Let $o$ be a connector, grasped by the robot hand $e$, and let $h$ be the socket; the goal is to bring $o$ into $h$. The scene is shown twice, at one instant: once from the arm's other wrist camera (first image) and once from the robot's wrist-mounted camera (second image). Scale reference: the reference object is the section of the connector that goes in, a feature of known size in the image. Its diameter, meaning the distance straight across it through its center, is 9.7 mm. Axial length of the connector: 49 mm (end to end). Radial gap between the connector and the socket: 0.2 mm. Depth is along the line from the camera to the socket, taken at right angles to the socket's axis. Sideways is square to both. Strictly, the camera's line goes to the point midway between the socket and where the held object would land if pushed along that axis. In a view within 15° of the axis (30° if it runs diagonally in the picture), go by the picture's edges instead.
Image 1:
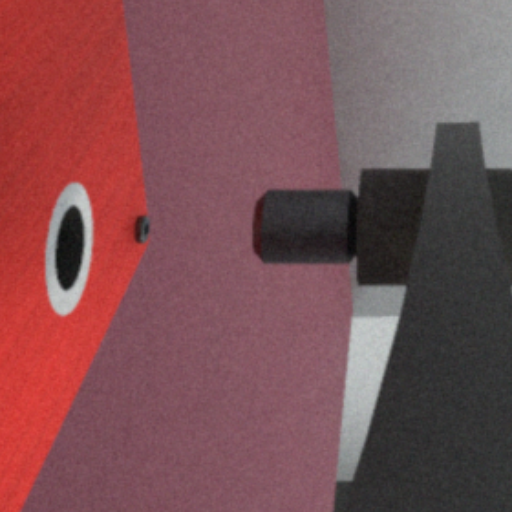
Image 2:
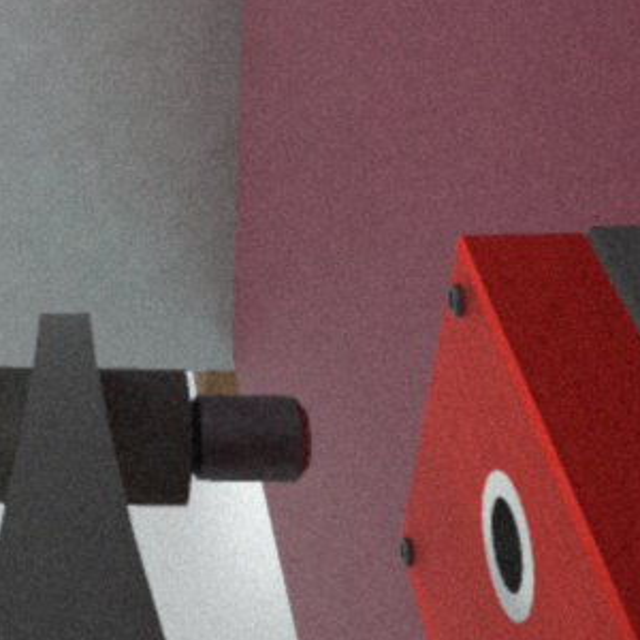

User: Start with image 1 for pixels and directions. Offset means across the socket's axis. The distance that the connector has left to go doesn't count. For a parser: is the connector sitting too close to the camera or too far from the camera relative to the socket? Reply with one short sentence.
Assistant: It is too far from the camera.
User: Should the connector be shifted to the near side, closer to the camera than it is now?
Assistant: Yes
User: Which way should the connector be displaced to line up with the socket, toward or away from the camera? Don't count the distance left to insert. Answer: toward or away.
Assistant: toward
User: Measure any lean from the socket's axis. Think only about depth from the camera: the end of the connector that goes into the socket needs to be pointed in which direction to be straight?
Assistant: Away from the camera
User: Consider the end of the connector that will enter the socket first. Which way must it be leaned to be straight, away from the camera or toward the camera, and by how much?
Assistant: Away from the camera, 2.1°
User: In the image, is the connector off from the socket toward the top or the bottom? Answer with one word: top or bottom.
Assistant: top
